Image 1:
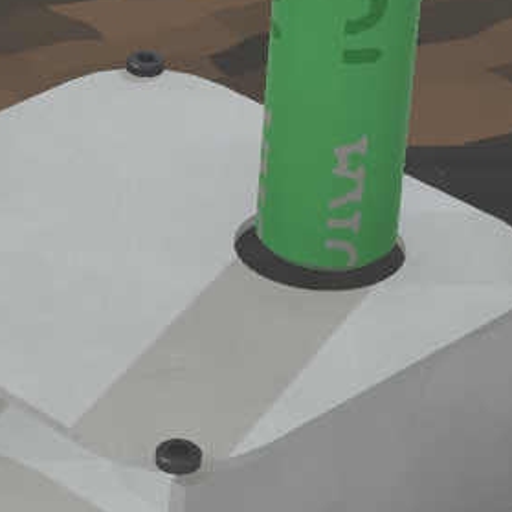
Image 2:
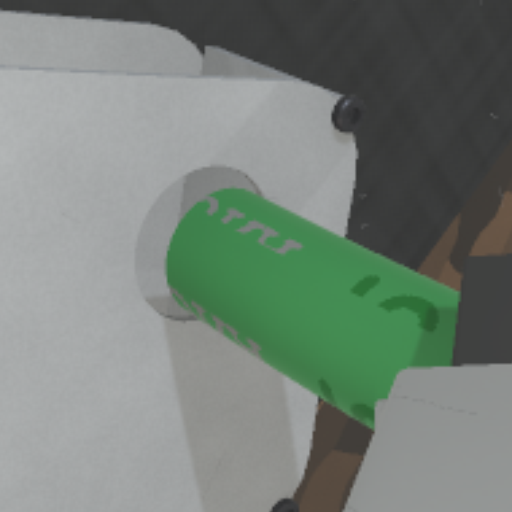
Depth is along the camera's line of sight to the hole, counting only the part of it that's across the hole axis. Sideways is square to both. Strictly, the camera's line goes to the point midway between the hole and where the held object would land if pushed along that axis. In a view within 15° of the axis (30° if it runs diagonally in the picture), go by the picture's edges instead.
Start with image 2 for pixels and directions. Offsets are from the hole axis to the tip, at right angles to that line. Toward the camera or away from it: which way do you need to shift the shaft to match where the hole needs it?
Toward
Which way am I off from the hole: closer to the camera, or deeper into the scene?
Deeper into the scene.
